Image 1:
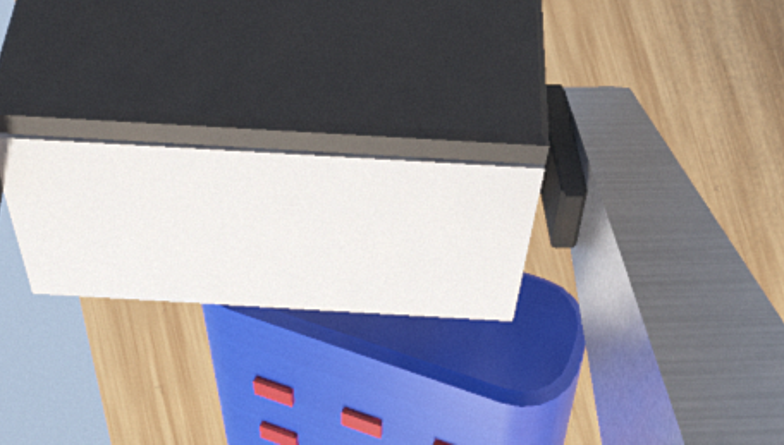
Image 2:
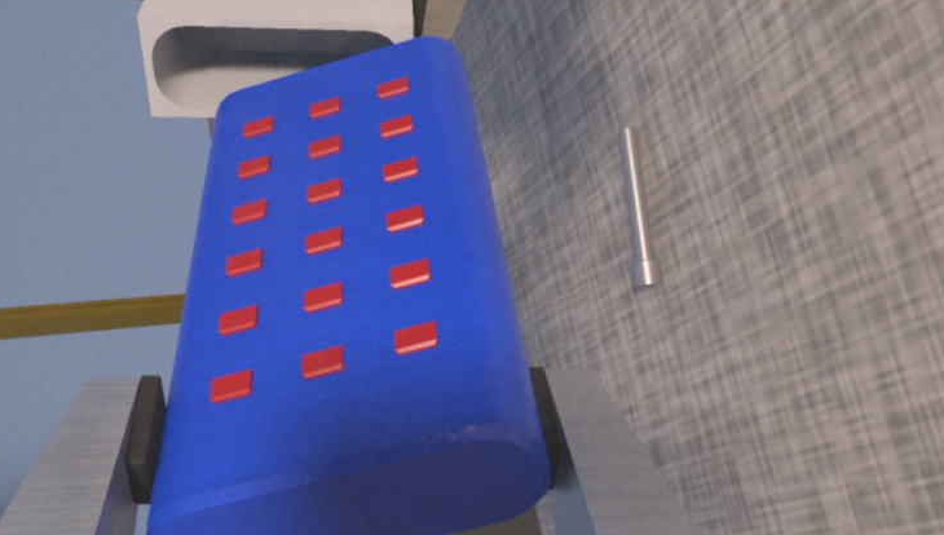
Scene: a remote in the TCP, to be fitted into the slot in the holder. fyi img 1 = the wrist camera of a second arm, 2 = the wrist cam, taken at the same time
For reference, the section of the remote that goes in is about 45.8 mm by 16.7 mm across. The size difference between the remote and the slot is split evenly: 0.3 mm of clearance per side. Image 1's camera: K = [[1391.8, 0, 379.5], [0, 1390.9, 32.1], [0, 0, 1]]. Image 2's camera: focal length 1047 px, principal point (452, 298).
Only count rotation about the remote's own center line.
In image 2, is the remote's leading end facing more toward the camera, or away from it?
Away
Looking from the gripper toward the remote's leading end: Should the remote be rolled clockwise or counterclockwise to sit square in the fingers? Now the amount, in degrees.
18° clockwise
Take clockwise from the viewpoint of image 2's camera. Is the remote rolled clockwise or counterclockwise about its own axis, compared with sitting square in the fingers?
Counterclockwise
